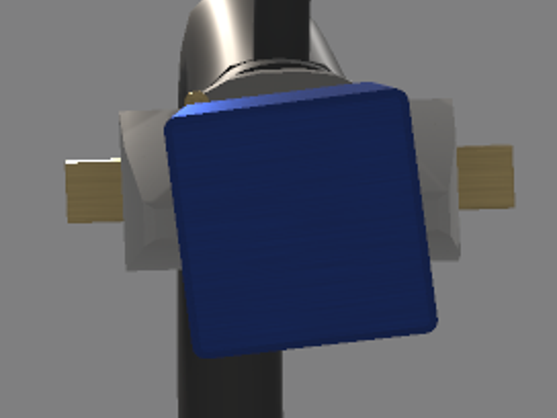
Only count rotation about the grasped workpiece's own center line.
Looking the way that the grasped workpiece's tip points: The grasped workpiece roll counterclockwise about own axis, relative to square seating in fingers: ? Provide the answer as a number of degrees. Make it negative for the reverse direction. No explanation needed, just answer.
-5
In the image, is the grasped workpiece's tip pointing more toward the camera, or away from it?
toward
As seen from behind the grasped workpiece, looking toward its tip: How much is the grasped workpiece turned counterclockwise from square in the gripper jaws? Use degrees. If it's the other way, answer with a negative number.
-5
